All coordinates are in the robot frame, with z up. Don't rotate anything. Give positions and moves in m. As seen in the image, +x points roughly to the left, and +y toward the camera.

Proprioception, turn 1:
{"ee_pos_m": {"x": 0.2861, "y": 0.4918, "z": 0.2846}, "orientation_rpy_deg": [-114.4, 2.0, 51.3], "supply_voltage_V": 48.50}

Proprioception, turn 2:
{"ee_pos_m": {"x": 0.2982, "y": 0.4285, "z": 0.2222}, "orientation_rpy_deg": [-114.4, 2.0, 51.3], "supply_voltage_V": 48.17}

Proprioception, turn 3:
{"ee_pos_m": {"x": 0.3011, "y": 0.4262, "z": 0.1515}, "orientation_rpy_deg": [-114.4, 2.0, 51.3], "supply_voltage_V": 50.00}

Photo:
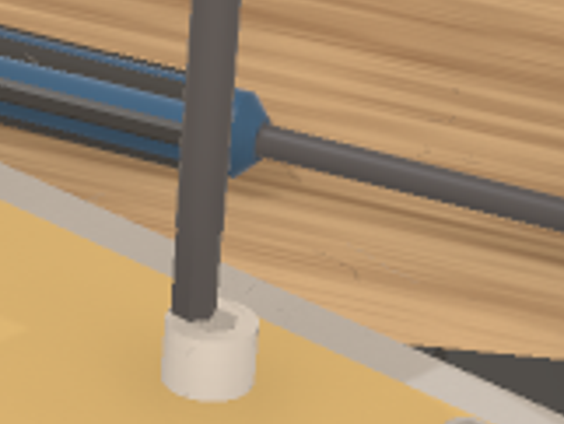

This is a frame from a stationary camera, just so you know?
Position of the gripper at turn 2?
{"x": 0.2982, "y": 0.4285, "z": 0.2222}

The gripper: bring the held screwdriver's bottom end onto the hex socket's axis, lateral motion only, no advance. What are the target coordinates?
{"x": 0.2991, "y": 0.4242, "z": 0.1515}

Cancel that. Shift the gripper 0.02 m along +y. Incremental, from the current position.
{"x": 0.0000, "y": 0.0200, "z": 0.0000}
